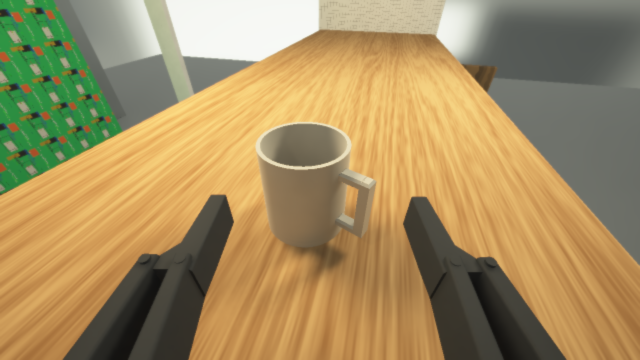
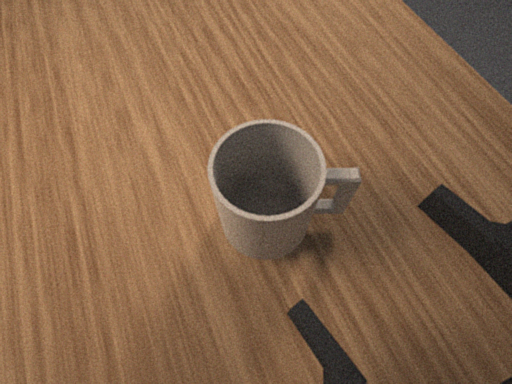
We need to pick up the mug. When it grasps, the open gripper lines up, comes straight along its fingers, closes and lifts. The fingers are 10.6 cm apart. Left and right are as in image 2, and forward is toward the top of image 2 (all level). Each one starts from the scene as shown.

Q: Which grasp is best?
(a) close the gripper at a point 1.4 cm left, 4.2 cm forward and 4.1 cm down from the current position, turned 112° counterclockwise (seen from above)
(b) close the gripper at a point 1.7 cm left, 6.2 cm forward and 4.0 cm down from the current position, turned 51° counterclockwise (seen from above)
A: (b)
